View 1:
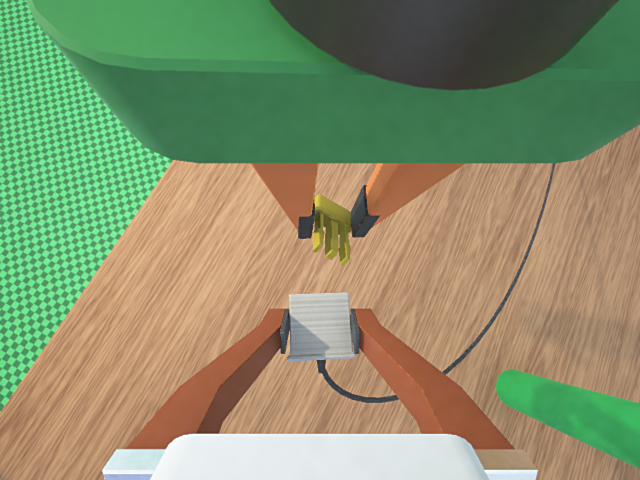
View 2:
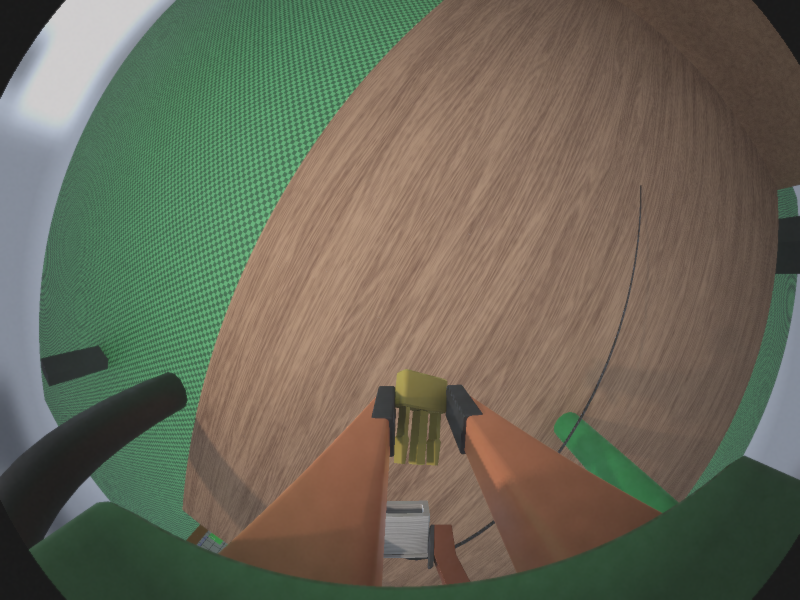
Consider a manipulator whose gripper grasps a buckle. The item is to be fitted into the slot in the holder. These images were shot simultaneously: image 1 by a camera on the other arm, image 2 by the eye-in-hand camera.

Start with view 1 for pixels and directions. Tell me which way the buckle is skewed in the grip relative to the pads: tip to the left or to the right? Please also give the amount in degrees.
left, 5.7 degrees

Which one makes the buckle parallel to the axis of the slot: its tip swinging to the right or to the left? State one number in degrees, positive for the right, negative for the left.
3.0

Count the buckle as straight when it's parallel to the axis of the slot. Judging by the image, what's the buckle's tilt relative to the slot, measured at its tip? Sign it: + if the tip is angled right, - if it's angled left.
-3.0°

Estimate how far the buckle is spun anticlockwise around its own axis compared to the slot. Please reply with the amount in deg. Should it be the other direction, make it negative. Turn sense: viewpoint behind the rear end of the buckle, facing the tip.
30.2

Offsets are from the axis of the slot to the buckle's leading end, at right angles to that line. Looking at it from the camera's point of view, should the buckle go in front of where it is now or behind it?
front

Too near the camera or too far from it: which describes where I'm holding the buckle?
Too far from it.

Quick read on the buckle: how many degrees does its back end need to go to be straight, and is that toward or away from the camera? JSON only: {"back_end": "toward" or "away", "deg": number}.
{"back_end": "toward", "deg": 28.5}

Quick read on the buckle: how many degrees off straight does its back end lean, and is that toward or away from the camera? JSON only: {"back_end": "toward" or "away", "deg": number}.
{"back_end": "away", "deg": 28.5}

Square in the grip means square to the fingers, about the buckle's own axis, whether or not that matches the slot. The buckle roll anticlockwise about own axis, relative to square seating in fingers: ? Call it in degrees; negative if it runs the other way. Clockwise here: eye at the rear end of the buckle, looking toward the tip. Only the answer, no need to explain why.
31.7
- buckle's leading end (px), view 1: (331, 255)
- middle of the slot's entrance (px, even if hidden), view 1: (318, 295)
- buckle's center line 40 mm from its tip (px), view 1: (331, 211)
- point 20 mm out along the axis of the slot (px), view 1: (316, 257)
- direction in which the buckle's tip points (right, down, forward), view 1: [-0.02, 0.67, -0.74]
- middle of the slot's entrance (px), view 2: (398, 508)
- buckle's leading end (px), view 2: (416, 464)
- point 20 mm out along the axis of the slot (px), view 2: (397, 475)
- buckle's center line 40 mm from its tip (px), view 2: (422, 384)
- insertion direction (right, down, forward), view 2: [0.00, 1.00, -0.06]
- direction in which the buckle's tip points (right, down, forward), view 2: [-0.08, 0.85, -0.53]
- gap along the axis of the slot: 23 mm
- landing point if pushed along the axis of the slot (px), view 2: (416, 501)
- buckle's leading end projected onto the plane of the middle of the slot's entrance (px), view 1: (334, 296)
